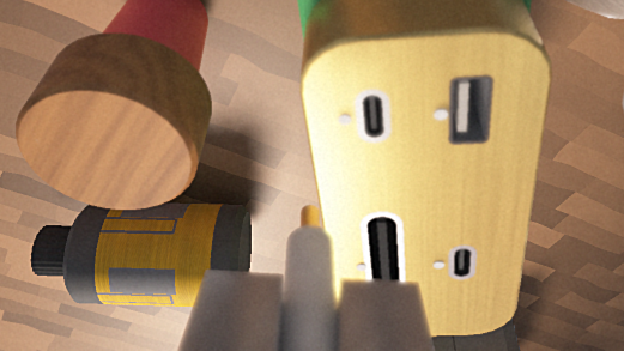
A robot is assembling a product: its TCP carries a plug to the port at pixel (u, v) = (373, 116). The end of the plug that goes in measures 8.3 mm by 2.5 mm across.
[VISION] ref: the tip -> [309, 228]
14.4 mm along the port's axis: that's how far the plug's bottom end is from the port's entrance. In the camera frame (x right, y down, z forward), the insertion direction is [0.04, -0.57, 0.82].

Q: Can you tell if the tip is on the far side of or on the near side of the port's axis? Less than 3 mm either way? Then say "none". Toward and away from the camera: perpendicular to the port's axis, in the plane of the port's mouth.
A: far side
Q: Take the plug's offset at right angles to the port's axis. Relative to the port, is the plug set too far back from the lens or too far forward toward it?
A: Too far back from the lens, 7 mm.
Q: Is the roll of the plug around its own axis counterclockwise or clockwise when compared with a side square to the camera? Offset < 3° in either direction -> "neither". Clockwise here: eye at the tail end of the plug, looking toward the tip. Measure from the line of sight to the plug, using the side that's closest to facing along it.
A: neither
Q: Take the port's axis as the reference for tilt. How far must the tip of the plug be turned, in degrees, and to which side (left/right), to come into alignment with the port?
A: 3 degrees, right
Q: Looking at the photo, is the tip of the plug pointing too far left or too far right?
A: It's pointing too far left.
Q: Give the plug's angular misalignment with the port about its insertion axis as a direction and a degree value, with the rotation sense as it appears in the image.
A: clockwise 8 deg
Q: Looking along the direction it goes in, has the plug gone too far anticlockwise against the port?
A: No
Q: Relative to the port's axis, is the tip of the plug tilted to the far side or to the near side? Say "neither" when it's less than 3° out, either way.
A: far side
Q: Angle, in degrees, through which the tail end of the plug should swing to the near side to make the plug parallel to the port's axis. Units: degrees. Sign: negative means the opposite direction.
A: -13
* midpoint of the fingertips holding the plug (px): [308, 333]
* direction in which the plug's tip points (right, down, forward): [-0.01, -0.37, 0.93]
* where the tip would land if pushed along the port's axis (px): [313, 150]
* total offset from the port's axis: 12 mm
